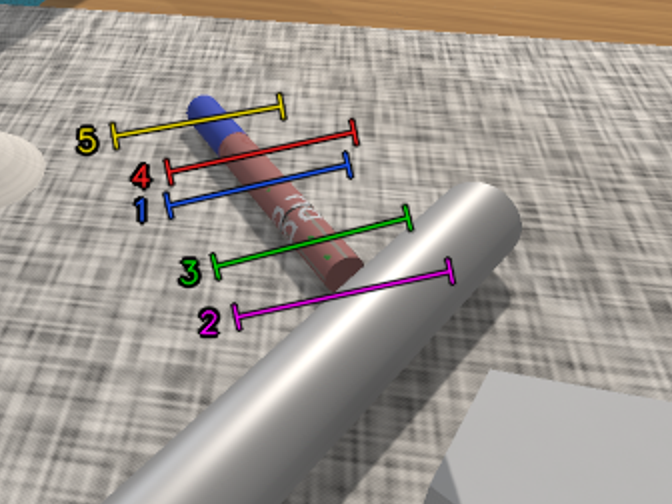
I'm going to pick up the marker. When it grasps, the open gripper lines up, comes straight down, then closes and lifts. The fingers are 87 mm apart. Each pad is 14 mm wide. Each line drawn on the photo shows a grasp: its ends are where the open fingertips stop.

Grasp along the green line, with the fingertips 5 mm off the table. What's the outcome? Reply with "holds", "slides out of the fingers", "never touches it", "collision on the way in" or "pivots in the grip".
holds
